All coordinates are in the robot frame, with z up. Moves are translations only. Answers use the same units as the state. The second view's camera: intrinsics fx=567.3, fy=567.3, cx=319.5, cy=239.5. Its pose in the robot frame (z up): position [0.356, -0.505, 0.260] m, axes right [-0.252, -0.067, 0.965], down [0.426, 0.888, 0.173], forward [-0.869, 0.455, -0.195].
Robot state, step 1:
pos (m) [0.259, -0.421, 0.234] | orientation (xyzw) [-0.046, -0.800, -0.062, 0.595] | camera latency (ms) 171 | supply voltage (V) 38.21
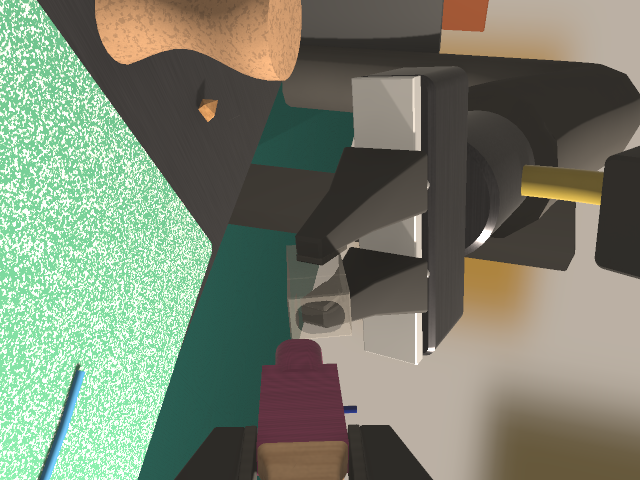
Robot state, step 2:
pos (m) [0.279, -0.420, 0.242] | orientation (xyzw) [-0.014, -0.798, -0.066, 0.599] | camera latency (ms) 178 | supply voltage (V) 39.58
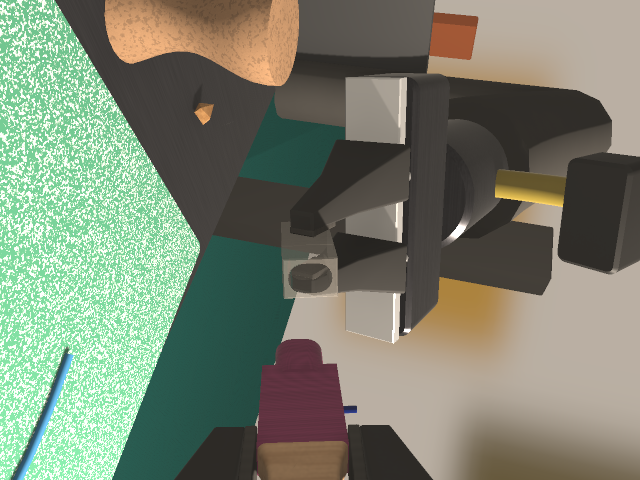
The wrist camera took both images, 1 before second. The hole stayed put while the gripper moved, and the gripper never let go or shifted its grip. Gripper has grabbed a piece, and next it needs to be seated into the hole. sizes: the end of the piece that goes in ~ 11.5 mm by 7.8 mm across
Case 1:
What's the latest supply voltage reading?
39.58 V

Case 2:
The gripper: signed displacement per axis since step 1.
[0.020, 0.001, 0.008]
